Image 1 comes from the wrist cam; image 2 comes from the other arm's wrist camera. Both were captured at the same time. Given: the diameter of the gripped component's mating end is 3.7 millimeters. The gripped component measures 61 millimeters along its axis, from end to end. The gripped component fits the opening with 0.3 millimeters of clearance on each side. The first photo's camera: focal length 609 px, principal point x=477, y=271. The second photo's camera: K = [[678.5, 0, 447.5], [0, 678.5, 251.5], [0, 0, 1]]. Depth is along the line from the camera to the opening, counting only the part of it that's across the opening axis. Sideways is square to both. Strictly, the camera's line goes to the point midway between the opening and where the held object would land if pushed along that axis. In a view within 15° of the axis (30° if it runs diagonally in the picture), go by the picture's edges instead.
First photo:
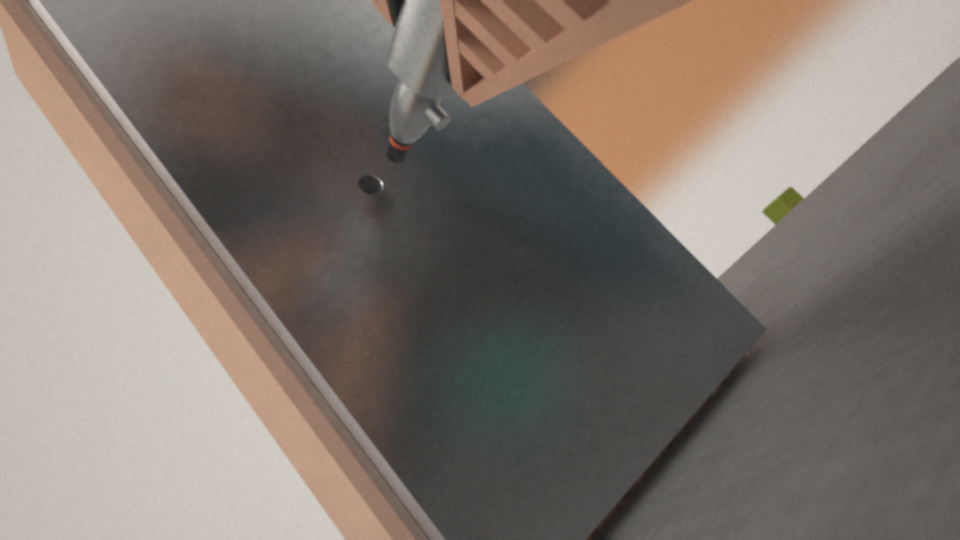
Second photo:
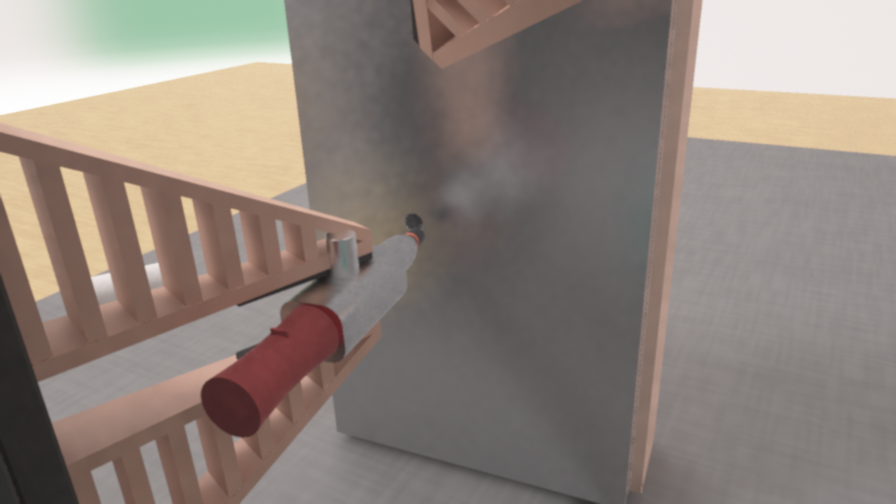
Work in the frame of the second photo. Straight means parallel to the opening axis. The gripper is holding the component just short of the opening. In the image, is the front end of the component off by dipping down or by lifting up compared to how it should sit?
up

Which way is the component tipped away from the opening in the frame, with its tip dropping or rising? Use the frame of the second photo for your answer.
rising

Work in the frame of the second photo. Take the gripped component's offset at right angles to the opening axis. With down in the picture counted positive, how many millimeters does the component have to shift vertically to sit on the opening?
-2.6 mm

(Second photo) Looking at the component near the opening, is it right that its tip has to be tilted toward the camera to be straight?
Yes

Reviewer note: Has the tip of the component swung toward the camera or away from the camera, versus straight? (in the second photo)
The tip has swung 2° away from the camera.

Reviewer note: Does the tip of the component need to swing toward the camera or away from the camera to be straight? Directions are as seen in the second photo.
The tip needs to swing 2° toward the camera.

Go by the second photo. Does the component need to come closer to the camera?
No.
